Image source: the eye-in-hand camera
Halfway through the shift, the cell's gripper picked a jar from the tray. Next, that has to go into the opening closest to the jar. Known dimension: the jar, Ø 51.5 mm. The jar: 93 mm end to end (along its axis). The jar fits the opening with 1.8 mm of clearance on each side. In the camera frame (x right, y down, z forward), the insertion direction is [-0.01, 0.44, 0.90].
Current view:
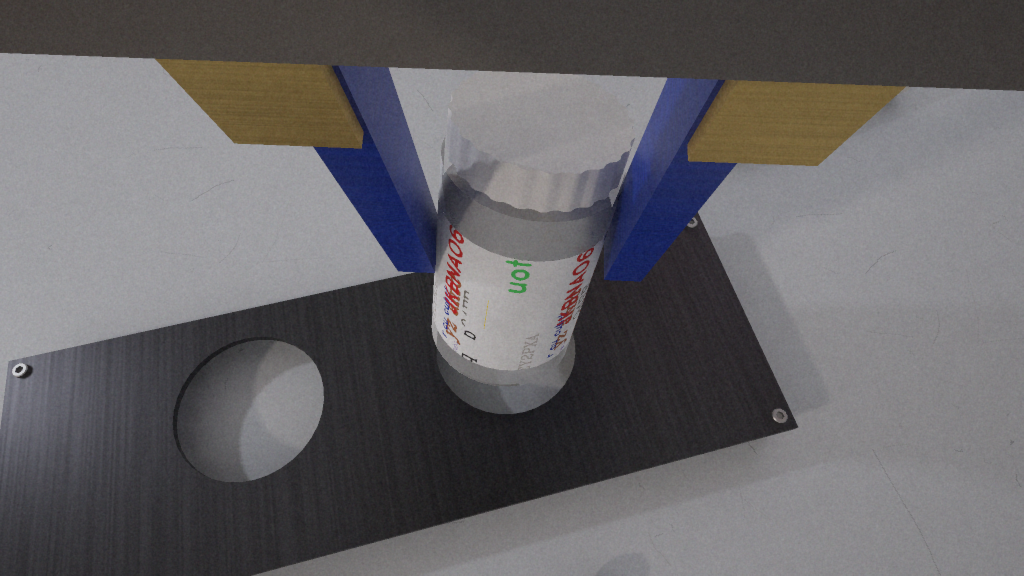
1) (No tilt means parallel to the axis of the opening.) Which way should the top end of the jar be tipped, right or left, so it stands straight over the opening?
It should be tipped left.

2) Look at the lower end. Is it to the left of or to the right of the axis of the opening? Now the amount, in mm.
2 mm left

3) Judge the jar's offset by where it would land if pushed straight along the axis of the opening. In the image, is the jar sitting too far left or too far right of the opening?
Left

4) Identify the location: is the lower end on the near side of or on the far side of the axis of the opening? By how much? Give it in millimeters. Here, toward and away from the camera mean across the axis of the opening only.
1 mm to the far side

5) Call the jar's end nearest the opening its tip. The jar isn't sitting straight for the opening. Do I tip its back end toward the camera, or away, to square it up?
Toward

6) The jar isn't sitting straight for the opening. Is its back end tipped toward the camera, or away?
Away

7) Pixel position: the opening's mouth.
(505, 344)

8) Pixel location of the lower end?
(500, 330)

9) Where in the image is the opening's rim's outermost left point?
(435, 345)

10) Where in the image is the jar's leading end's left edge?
(437, 326)

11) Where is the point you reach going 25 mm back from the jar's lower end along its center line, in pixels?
(509, 286)

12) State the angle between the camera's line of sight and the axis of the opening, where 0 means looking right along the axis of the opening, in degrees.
21

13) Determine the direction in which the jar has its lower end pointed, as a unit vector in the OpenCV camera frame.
[-0.13, 0.65, 0.75]

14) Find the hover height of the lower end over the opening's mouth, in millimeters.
12

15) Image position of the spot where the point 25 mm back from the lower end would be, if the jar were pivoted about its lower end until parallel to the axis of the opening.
(499, 301)

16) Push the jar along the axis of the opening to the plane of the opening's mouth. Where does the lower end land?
(500, 341)

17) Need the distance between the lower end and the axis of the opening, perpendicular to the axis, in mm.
2
